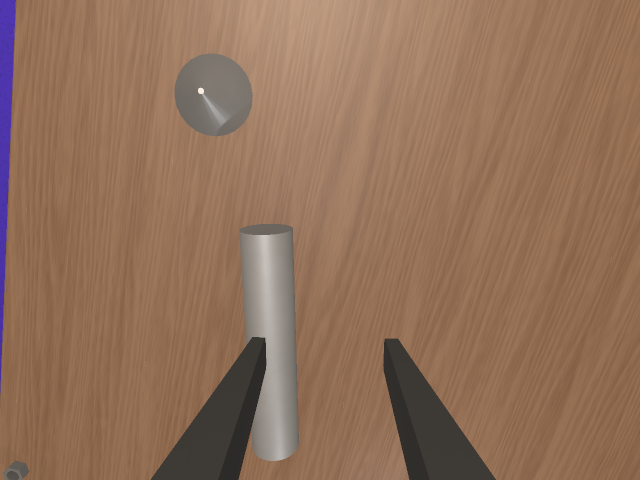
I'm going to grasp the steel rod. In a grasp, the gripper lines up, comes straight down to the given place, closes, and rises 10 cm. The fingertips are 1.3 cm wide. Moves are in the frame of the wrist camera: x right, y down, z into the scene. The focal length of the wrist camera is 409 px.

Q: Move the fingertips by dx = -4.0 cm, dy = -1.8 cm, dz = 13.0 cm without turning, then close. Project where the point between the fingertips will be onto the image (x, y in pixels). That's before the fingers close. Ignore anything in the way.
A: (264, 275)

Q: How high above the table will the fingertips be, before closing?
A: 3.7 cm

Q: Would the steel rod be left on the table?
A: Yes.

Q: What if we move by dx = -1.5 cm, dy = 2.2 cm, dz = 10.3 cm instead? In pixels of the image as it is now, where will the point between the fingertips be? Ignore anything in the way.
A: (299, 341)

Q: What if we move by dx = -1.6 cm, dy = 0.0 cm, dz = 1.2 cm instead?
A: (286, 343)

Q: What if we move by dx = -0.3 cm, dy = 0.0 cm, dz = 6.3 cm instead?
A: (316, 319)

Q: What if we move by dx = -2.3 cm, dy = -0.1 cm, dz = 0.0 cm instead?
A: (265, 349)

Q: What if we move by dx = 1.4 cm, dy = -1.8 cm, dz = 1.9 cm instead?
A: (357, 297)

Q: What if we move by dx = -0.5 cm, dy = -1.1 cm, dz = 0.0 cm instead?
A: (312, 323)

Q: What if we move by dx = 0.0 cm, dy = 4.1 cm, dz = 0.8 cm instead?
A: (324, 448)

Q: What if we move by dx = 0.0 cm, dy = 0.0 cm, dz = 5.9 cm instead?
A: (323, 321)
